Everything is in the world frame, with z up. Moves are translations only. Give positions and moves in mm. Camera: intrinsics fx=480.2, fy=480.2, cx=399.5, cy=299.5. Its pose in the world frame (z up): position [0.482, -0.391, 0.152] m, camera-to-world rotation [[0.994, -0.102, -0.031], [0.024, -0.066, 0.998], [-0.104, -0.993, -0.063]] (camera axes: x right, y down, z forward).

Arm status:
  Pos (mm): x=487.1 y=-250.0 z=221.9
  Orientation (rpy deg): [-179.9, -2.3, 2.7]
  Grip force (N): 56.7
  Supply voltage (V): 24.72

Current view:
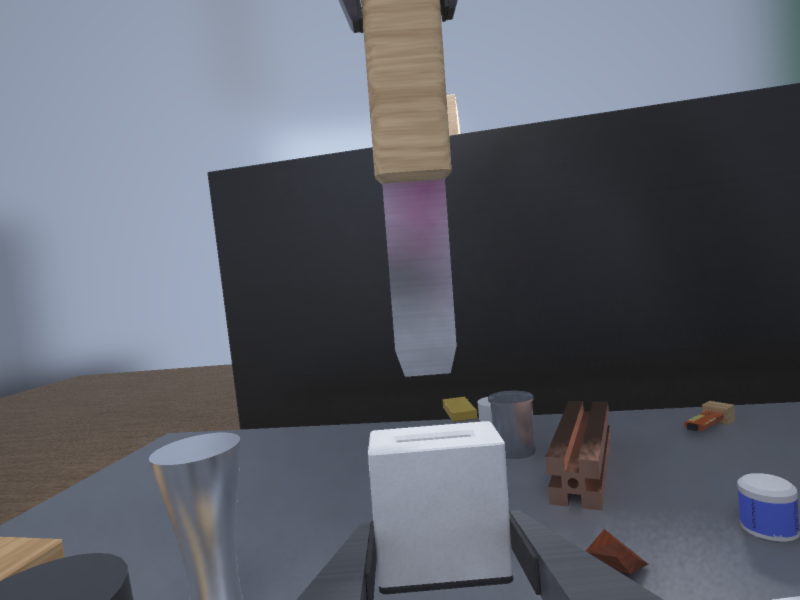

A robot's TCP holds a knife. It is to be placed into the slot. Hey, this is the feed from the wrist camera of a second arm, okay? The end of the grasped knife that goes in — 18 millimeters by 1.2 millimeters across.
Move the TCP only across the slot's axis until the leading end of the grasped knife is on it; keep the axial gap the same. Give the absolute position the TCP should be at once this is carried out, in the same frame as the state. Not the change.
x=487.2 y=-263.7 z=221.9
